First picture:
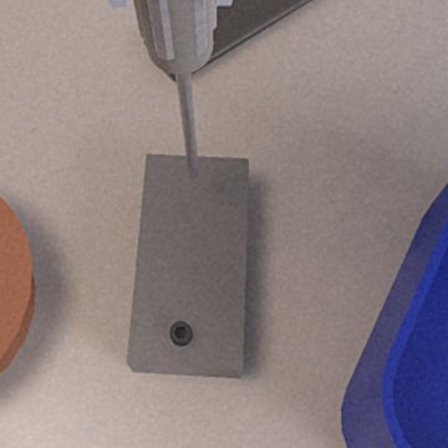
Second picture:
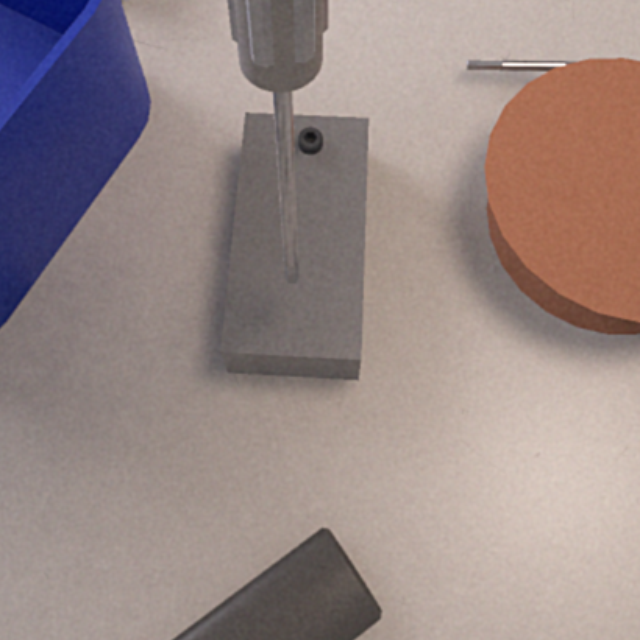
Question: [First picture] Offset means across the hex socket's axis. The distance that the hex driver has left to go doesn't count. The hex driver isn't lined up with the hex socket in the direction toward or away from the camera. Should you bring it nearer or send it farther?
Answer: Nearer
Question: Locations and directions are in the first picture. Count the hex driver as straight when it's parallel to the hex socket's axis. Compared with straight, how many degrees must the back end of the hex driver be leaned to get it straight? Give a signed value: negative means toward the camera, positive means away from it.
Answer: +4°
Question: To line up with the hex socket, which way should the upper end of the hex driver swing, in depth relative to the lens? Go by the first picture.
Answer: Away from the lens
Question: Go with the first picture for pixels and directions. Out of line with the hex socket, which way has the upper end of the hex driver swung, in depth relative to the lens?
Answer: Toward the lens
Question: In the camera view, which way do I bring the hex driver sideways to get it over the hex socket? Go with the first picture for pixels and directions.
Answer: To the left
